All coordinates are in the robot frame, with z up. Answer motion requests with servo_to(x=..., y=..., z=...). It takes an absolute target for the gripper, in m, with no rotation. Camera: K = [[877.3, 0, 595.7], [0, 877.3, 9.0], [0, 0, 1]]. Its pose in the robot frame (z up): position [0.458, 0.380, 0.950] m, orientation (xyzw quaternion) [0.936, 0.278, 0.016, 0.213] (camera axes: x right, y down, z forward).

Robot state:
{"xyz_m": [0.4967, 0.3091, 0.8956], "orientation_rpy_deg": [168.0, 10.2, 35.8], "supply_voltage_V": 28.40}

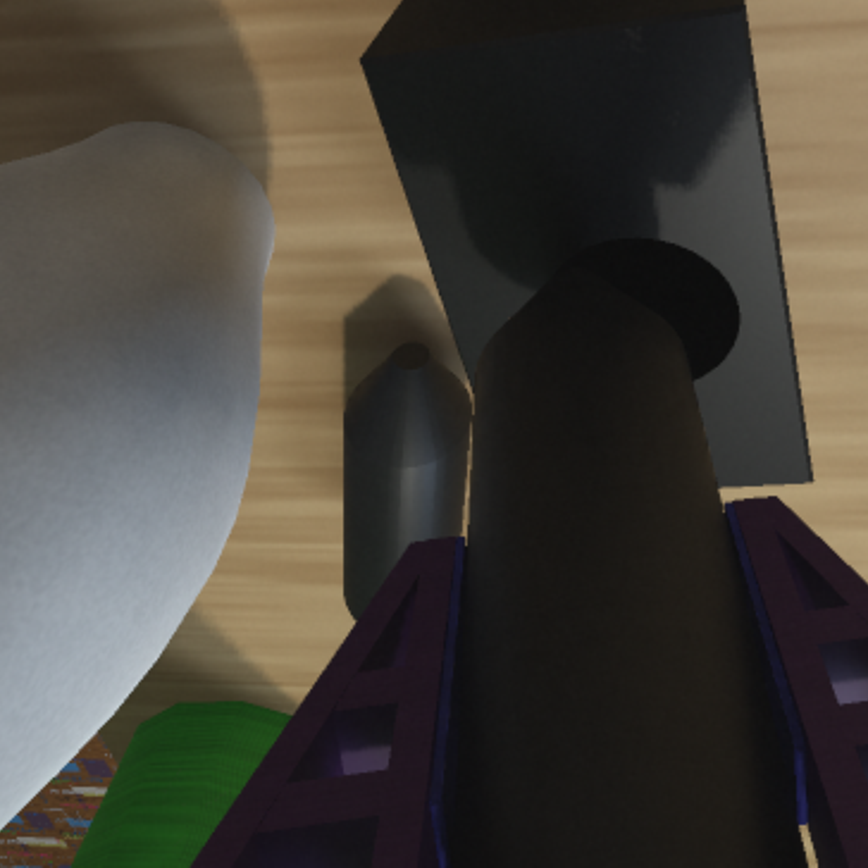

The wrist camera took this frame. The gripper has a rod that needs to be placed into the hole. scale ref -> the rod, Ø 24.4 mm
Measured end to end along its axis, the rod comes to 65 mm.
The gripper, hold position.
servo_to(x=0.4967, y=0.3091, z=0.8956)
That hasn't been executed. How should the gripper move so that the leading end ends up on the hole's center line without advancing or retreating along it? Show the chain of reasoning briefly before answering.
Now at [0.4967, 0.3091, 0.8956]
Move by [0.0104, -0.0003, 0.0000]
x: 0.4967 + 0.0104 = 0.5071
y: 0.3091 - 0.0003 = 0.3088
z: 0.8956 + 0.0000 = 0.8956
Answer: servo_to(x=0.5071, y=0.3088, z=0.8956)
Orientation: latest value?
[168.0, 10.2, 35.8]
